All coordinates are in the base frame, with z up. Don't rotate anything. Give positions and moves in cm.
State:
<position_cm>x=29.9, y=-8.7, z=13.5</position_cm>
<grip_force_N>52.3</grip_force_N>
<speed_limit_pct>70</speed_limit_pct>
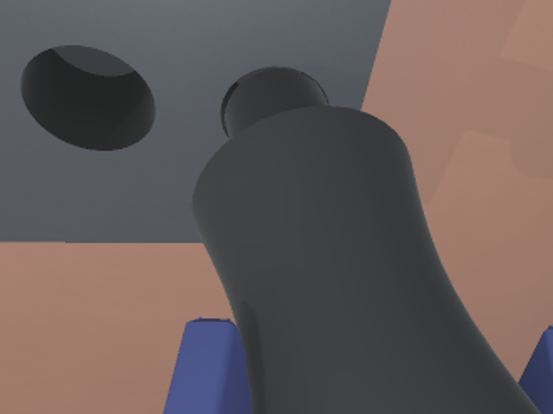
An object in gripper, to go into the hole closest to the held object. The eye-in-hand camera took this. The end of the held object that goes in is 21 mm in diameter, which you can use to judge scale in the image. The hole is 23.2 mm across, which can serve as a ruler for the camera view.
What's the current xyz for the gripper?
x=29.9, y=-8.7, z=13.5
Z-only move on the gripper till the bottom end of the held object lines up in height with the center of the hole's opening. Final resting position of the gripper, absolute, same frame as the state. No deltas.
x=29.9, y=-8.7, z=13.2
